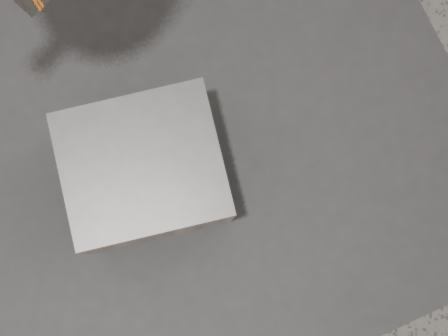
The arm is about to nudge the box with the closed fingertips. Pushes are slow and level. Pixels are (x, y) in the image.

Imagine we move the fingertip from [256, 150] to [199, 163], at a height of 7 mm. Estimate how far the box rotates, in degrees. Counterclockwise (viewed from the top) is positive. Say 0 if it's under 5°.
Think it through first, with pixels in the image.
In the image, it goes mostly left.
The center of mass is at [145, 172]. Projected to the push's height, it's at [148, 177].
The push's line passes through the center of mass.
Pushing left, through the center of mass, slides it with almost no turn.
Answer: 0
